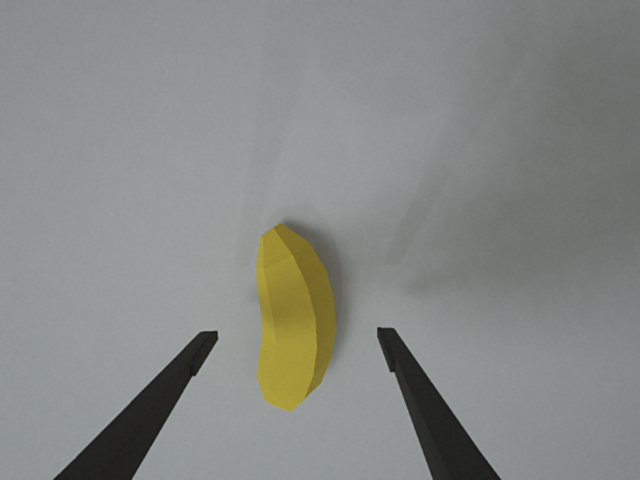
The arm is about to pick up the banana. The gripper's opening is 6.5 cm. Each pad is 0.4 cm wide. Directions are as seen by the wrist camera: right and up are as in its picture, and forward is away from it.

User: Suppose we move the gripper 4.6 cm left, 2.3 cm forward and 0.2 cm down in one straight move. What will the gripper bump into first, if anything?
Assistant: The banana
